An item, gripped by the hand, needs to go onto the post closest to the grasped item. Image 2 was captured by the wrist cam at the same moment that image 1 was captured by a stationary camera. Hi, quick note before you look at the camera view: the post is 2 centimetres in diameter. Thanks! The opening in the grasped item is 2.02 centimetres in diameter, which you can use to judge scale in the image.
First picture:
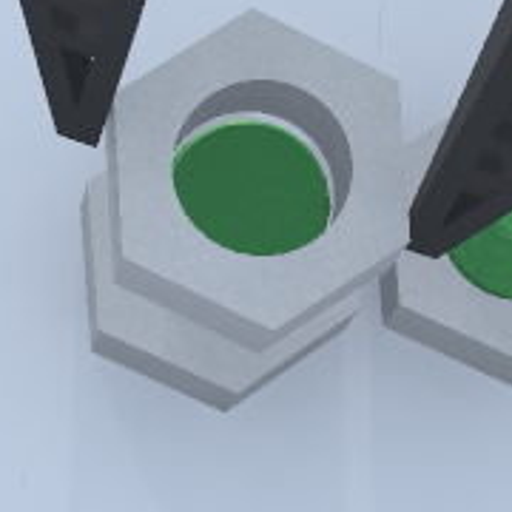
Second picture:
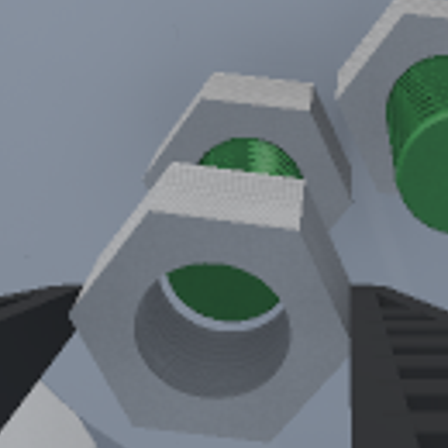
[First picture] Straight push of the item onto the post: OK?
Yes. It's lined up and straight, so guide it straight on.
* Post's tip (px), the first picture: (247, 199)
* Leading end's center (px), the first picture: (248, 196)
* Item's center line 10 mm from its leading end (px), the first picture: (256, 179)
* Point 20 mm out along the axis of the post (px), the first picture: (264, 164)
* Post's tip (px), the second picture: (228, 267)
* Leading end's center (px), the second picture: (227, 271)
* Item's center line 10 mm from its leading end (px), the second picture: (219, 305)
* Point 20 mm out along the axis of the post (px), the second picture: (211, 339)
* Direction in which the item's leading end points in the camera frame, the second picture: [0.00, -0.37, 0.93]
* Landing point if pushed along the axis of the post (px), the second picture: (228, 266)
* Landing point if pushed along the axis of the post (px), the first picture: (246, 199)
